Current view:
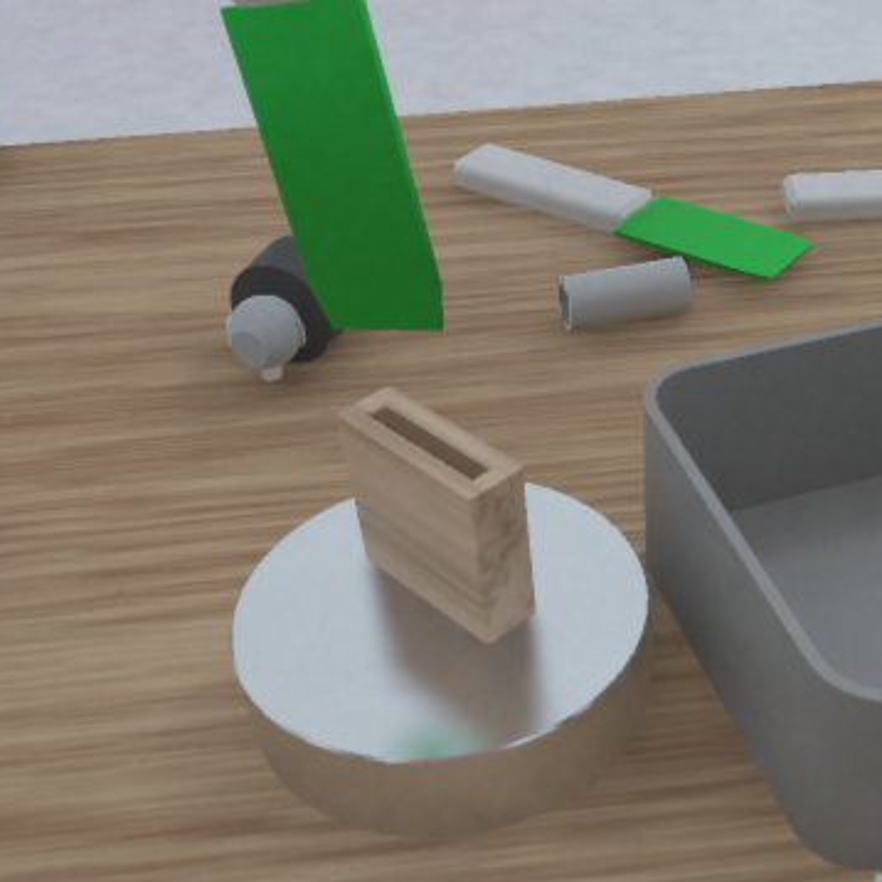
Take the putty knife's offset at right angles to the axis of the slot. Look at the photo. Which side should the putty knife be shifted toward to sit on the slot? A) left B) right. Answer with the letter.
B

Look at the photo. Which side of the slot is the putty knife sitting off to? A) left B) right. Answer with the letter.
A

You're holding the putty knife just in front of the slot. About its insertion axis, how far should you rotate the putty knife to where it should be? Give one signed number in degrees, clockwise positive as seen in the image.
+19°

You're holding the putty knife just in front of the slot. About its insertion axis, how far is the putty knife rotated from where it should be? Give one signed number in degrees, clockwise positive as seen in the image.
-19°

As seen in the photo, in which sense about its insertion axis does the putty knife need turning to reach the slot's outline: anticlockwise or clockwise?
clockwise

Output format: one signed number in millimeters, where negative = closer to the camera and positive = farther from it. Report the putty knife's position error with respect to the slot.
5.7

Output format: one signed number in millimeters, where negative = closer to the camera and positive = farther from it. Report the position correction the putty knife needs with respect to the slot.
-5.7

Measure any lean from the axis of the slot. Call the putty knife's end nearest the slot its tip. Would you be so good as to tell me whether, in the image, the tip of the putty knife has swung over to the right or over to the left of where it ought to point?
It has swung 7° over to the right.

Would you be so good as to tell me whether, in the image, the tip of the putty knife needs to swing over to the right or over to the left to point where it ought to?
It needs to swing 7° over to the left.

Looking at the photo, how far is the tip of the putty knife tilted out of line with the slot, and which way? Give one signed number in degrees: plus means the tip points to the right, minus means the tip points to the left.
7°

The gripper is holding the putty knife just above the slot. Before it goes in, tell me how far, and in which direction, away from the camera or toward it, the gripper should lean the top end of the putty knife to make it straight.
10 degrees, toward the camera

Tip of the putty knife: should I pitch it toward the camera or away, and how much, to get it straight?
Away, 10°
